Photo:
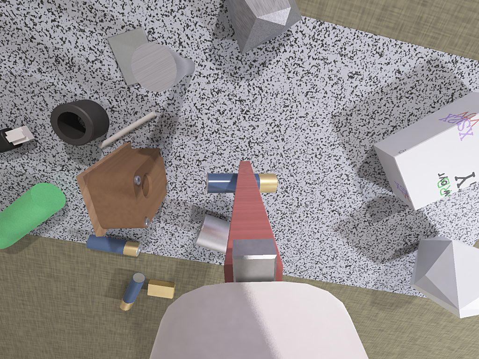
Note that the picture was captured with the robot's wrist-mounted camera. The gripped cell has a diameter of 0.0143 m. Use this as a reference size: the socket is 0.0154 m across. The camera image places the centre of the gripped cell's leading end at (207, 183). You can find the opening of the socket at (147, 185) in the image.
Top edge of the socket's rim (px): (147, 174)
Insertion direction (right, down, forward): [-1.00, 0.03, 0.01]
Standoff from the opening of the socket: 43.7 mm
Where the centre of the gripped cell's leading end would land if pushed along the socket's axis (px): (145, 184)

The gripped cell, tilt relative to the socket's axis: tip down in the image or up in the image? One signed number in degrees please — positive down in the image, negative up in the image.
-1.4

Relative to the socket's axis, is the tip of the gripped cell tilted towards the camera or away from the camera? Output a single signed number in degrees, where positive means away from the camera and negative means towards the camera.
-13.3
